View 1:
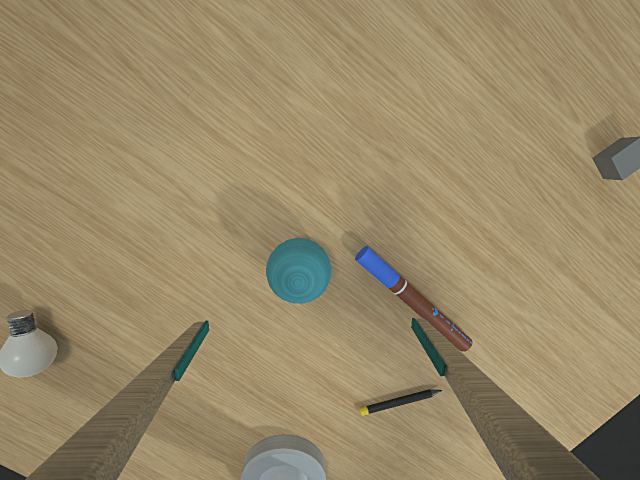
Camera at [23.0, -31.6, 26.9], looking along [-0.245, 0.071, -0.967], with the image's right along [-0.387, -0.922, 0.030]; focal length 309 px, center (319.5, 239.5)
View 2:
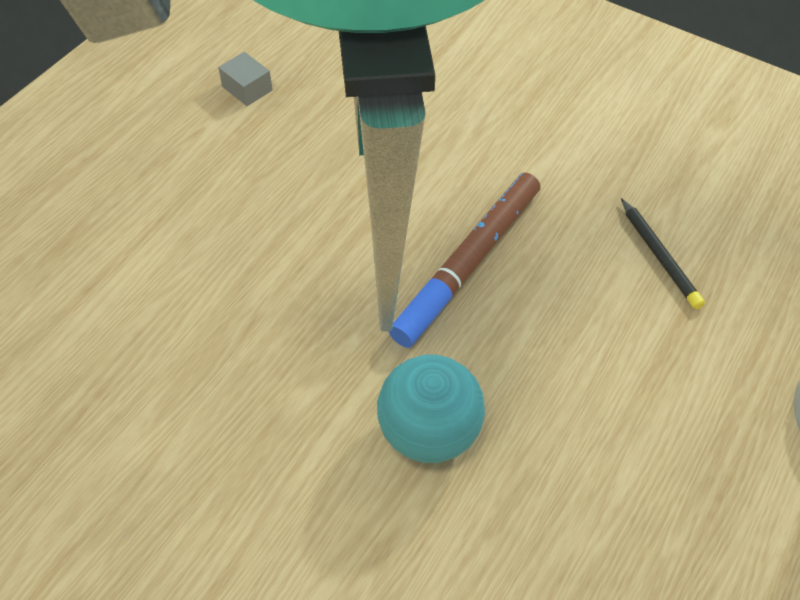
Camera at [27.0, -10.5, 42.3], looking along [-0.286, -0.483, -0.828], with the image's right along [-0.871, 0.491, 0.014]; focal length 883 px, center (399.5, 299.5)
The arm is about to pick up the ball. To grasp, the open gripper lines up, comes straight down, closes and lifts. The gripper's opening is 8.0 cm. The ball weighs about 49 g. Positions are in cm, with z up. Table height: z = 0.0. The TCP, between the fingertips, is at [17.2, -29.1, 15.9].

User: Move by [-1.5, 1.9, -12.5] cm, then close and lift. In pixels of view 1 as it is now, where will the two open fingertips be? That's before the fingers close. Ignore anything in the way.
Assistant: [247, 268] and [346, 267]

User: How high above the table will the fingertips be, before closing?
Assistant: 3.3 cm

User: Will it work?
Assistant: Yes

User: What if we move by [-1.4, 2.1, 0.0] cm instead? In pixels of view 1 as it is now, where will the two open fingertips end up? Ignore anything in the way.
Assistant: [179, 372] and [374, 368]

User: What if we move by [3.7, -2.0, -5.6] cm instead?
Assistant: [242, 200] and [391, 200]

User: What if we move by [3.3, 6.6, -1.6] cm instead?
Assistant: [45, 298] and [232, 297]

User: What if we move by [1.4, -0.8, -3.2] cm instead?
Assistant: [231, 260] and [396, 259]
